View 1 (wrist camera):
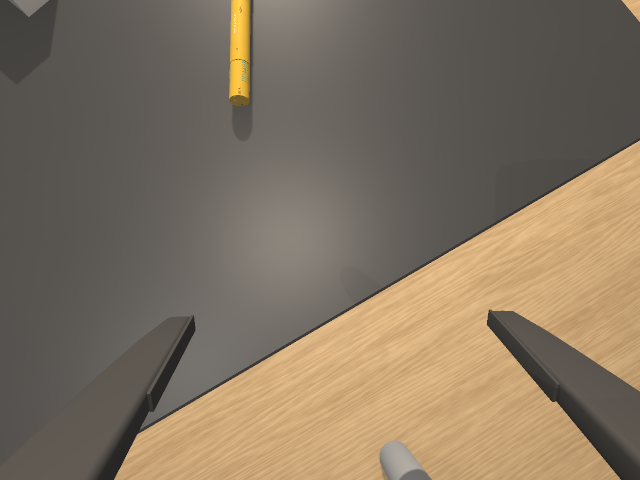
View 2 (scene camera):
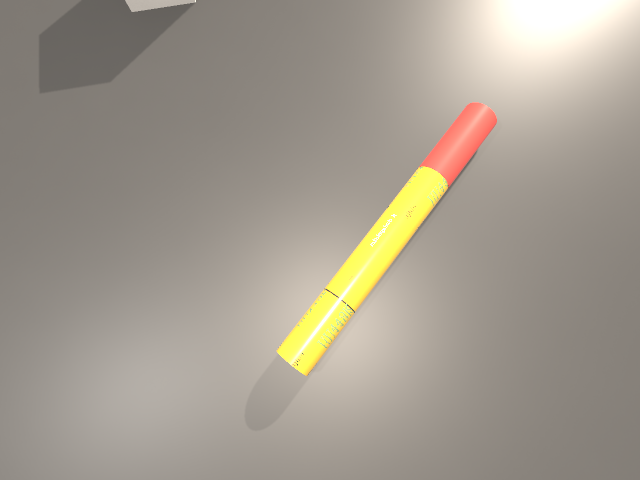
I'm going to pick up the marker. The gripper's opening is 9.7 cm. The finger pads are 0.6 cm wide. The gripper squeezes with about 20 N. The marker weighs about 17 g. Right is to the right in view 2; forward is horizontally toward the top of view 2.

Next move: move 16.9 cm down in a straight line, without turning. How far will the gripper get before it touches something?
About 15.8 cm
